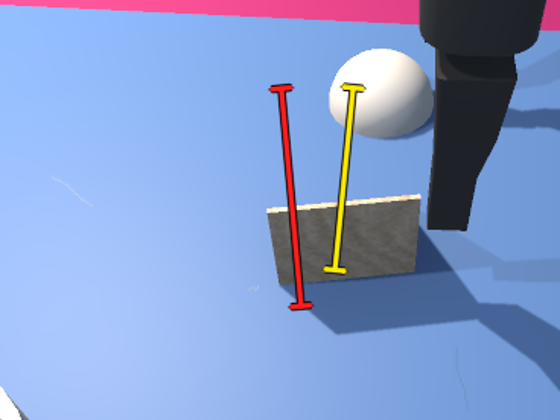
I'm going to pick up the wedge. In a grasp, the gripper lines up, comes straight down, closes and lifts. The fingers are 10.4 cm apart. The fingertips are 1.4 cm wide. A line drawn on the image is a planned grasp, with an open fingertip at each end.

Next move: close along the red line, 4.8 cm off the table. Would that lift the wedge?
No.
